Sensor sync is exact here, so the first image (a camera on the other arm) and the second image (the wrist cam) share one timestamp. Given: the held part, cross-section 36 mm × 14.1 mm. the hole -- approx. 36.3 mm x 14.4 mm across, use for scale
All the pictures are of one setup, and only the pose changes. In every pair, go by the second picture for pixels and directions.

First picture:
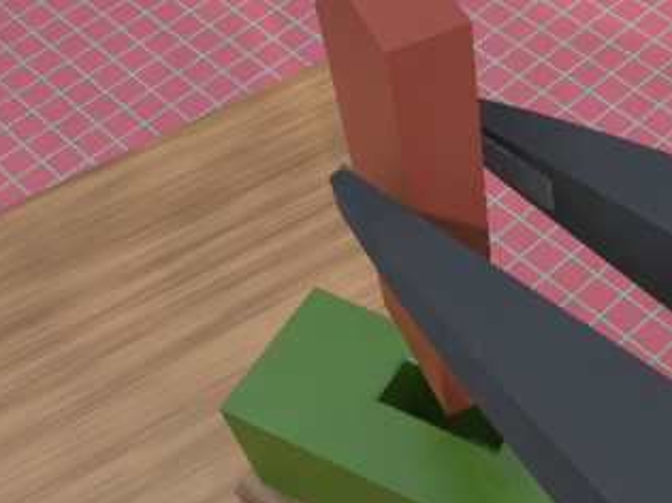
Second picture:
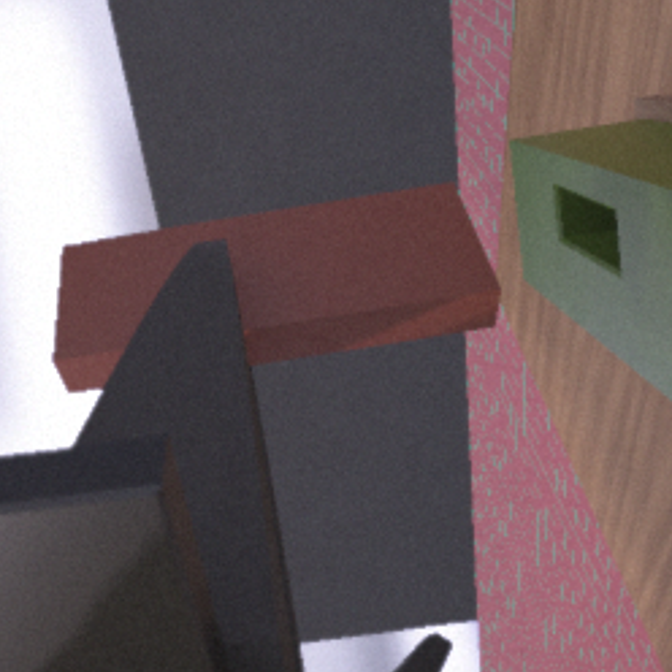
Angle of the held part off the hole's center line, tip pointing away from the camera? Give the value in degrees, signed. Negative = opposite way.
2

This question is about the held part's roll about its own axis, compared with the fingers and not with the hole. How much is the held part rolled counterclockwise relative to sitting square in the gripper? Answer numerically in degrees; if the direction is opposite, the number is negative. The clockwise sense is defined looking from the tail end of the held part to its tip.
-19

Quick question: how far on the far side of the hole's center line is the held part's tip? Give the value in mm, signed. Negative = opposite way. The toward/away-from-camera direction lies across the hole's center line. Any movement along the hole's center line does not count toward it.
-2.3
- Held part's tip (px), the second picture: (473, 251)

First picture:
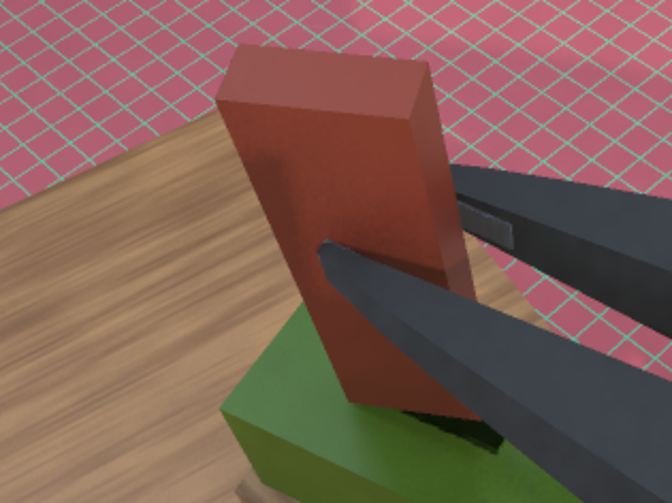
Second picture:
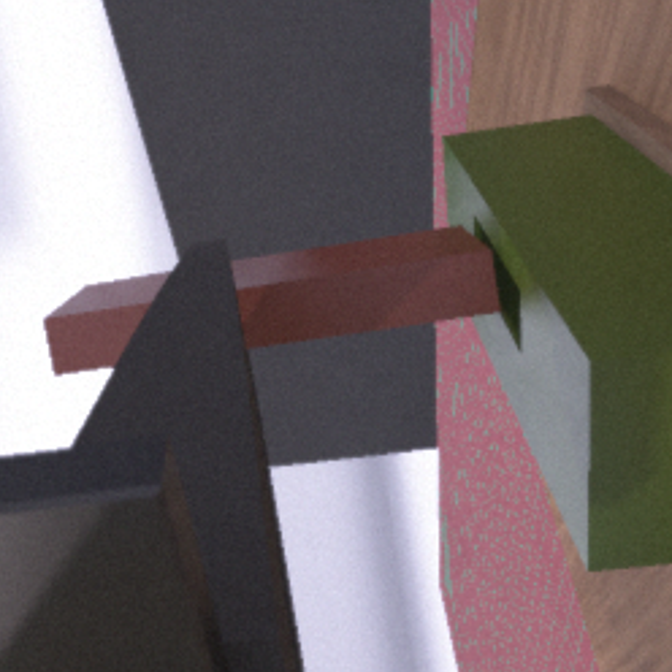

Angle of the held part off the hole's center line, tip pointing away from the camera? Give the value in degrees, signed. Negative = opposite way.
-2

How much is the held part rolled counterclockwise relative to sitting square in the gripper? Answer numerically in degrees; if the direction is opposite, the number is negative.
19

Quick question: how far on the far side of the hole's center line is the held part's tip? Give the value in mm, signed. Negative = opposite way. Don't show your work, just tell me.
7.3
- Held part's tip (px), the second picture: (478, 264)
